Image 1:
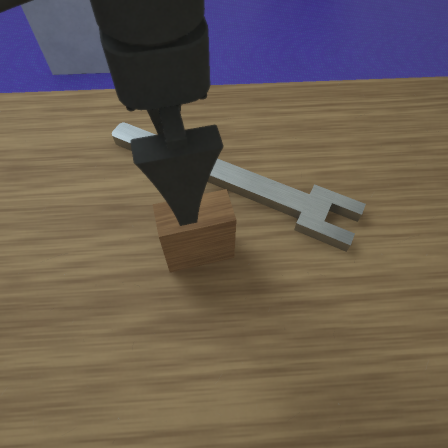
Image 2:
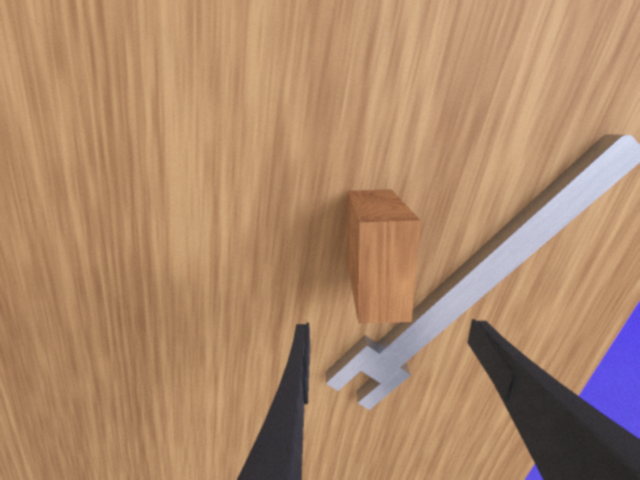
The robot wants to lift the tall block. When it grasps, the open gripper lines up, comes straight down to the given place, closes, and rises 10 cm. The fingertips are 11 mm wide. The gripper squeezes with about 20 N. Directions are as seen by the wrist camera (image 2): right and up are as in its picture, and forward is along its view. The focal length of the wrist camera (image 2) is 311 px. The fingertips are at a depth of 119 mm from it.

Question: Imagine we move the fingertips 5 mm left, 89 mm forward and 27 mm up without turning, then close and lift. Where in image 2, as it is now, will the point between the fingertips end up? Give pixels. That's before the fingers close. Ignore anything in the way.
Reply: (352, 253)

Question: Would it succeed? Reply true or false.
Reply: false
